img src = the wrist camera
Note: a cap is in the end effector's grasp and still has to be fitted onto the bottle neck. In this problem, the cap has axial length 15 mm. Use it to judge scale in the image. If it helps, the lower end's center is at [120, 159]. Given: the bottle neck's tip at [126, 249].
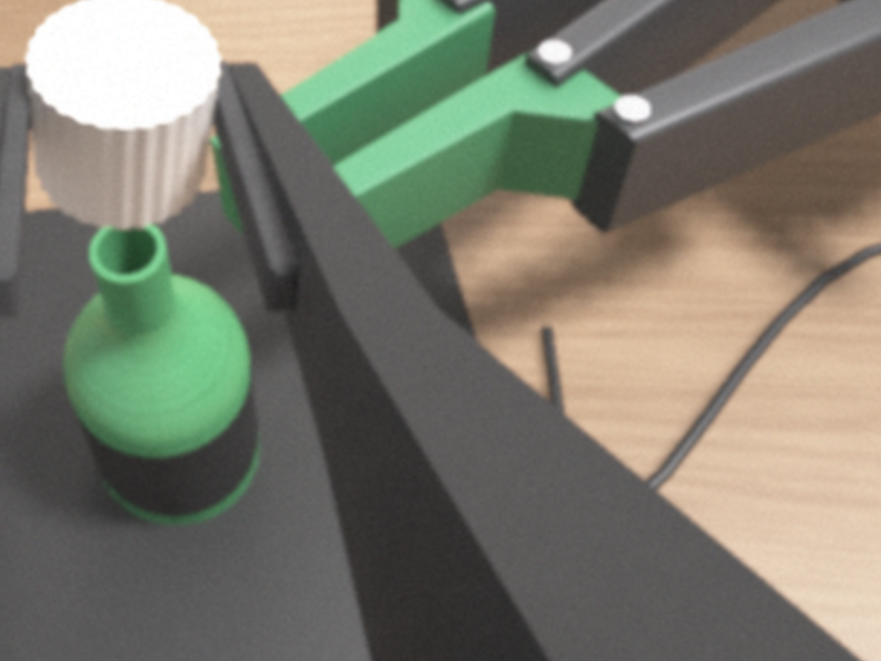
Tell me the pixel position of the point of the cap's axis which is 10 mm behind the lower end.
[121, 93]
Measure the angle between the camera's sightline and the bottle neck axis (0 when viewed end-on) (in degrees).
36.0°
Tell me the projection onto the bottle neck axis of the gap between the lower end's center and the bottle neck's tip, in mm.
40.6 mm
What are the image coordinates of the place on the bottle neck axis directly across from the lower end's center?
[75, 51]
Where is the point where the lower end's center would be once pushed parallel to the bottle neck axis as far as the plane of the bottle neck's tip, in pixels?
[166, 353]
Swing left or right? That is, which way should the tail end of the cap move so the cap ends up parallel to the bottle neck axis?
Left
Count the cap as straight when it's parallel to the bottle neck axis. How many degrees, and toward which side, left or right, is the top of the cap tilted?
9.8 degrees, right
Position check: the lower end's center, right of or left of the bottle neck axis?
Right
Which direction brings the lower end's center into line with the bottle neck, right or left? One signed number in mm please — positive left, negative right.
+1.9
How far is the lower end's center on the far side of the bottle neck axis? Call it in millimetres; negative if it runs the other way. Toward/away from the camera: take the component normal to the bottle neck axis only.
-18.1
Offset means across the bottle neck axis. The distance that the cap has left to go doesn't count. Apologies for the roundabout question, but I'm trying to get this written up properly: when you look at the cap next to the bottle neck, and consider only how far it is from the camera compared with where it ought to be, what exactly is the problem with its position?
It's too close to the camera
